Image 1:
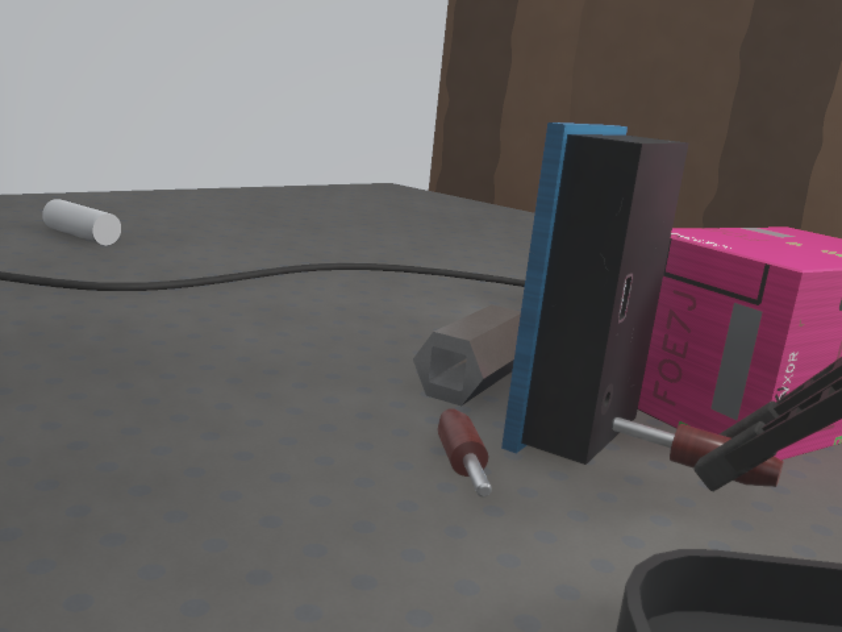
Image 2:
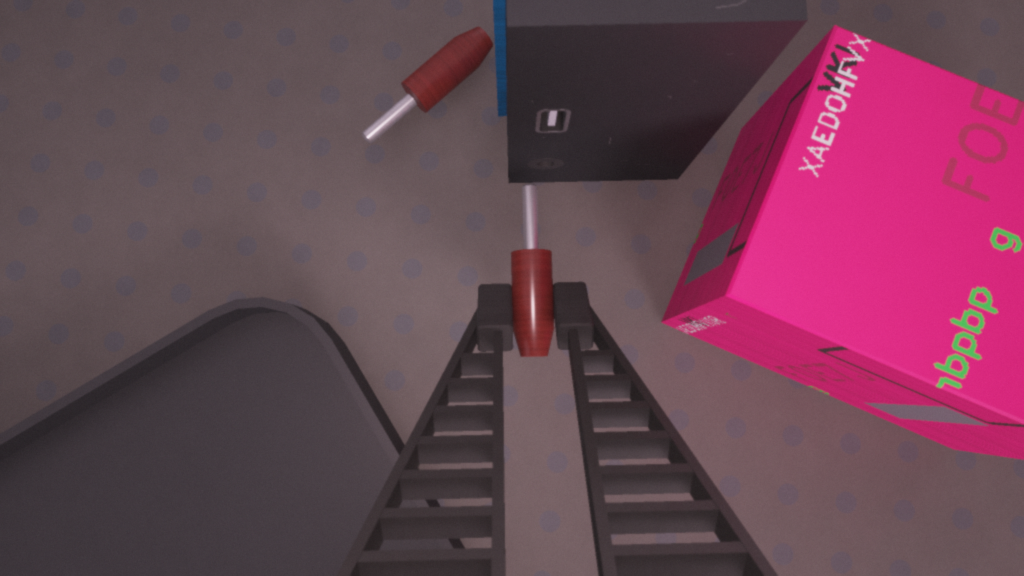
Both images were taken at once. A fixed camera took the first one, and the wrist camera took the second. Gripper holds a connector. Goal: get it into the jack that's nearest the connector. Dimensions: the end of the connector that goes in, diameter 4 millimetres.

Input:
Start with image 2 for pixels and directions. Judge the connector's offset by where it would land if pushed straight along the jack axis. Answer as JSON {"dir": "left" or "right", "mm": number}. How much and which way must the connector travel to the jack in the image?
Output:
{"dir": "right", "mm": 4.4}

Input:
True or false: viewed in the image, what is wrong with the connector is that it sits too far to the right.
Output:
False

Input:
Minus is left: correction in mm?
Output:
4.4 mm

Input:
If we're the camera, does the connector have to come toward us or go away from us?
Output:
toward us
